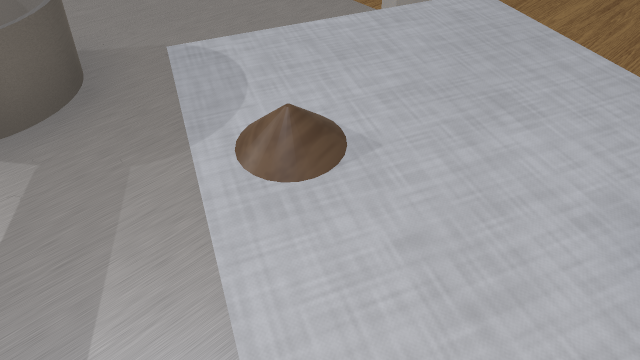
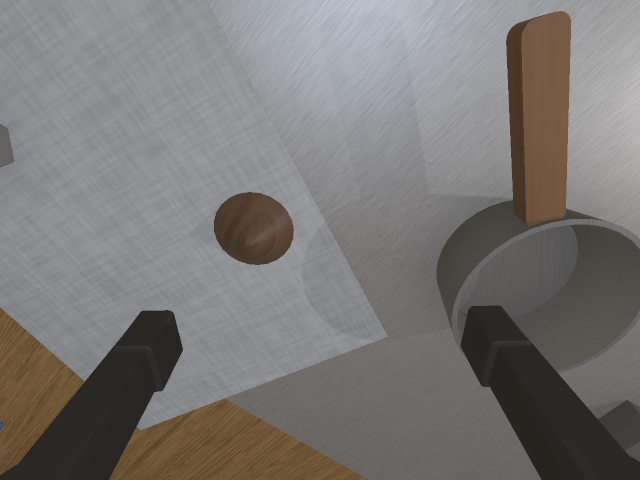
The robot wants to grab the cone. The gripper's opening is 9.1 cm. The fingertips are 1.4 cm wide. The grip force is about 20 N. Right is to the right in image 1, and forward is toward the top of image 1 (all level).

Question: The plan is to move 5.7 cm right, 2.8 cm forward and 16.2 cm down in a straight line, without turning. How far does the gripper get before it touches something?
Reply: About 15.9 cm
